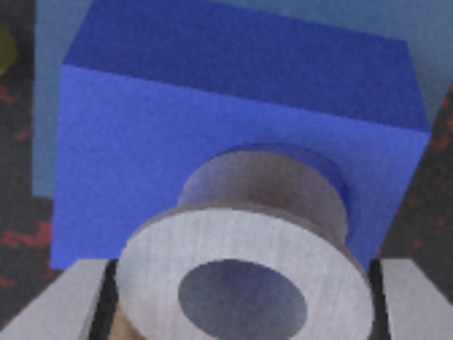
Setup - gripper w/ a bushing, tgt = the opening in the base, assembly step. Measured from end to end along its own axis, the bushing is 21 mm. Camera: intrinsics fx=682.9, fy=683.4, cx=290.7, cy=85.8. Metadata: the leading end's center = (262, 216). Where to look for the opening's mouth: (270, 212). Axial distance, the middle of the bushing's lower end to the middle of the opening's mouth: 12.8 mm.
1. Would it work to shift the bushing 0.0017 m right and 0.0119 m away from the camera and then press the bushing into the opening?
Not yet. Swing the bushing's back end 7 degrees right, pivoting on its leading end. Then make that move, and guide it straight in.

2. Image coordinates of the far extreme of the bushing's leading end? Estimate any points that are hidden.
(260, 272)

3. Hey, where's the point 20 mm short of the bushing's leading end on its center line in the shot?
(243, 299)

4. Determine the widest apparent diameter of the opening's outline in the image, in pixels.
164 px

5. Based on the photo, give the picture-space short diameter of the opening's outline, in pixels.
117 px

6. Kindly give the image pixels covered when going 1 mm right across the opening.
4.6

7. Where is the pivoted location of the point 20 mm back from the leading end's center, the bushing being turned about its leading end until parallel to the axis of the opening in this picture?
(258, 302)

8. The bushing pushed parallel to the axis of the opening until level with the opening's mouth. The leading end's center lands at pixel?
(264, 171)

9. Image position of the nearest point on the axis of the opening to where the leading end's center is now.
(269, 258)
